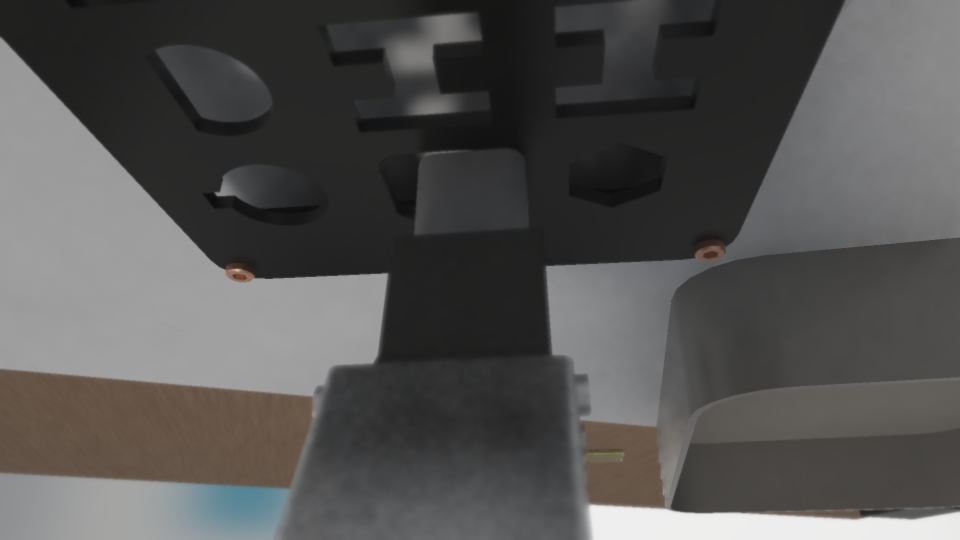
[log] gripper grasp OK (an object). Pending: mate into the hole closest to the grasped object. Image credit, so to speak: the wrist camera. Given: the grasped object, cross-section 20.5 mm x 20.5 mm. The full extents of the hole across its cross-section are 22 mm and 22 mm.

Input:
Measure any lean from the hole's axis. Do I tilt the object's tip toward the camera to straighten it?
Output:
Yes.
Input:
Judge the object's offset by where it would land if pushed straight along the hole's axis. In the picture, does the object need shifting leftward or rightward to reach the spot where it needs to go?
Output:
It needs shifting leftward.
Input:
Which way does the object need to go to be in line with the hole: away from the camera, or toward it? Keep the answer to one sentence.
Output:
It needs to go away from the camera.
